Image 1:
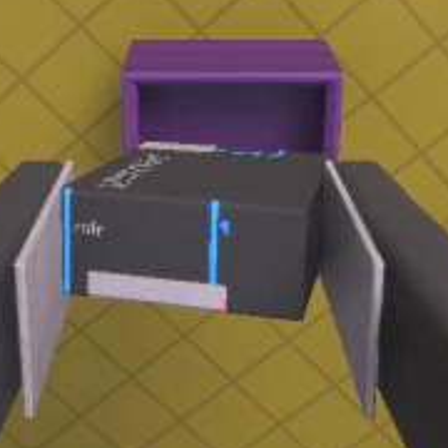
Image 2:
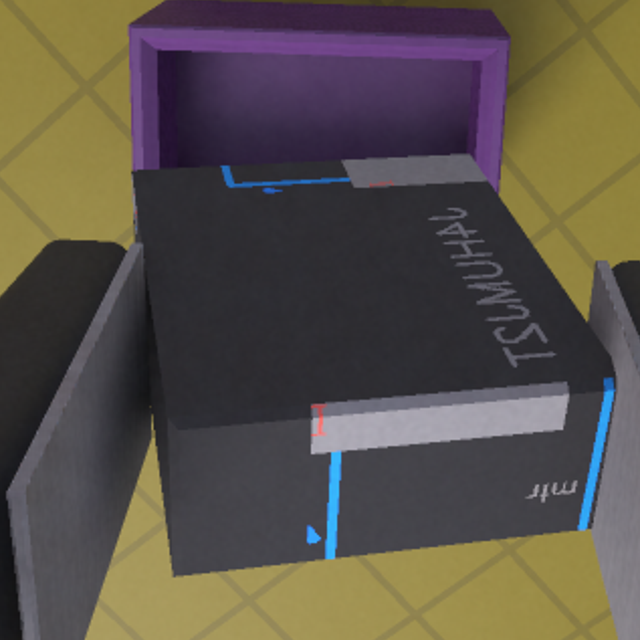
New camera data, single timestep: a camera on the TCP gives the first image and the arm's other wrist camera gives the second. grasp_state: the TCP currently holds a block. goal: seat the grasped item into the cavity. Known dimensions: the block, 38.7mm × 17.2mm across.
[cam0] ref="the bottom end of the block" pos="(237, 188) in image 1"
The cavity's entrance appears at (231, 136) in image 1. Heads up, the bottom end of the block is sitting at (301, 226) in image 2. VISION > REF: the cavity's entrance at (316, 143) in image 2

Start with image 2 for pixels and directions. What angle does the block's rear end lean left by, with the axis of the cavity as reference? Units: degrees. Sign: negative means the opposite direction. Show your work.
Leading end at (301, 226)
30 mm back along its center line: (357, 373)
If it were straight, that would be at (281, 317)
The difference has a component of 75.3 px right
At about 10.53 px/mm, that's 75.3 / 10.53 = 7.2 mm
Its rear end leans asin(7.2 / 30) = 14° that way, so its leading end points left
So: -14
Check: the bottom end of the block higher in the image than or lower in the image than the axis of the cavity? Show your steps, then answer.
Leading end at (301, 226), cavity at (316, 143)
Gap along the axis ≈ 34.8 mm
Pushed straight in, it lands at (316, 157)
Its miss has a component of 13.6 px down in the image
Scale that way ≈ 6.84 px/mm
Offset = 13.6 / 6.84 = 2.0 mm
So: lower
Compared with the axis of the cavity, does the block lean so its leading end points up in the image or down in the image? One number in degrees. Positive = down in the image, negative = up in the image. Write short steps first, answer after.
Leading end at (301, 226)
30 mm back along its center line: (357, 373)
If it were straight, that would be at (281, 317)
The difference has a component of 60.7 px down in the image
At about 9.77 px/mm, that's 60.7 / 9.77 = 6.2 mm
Its rear end leans asin(6.2 / 30) = 12° that way, so its leading end points up in the image
So: -12
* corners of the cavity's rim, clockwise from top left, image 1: (136, 88), (328, 88), (323, 182), (139, 182)
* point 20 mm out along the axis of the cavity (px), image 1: (235, 168)
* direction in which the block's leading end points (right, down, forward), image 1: [0.24, -0.14, 0.96]
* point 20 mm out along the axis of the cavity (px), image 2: (308, 178)
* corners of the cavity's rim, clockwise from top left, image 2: (154, 51), (482, 62), (471, 231), (158, 219)
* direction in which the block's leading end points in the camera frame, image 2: [-0.21, -0.52, 0.83]
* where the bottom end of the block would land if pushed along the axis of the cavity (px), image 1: (231, 128)
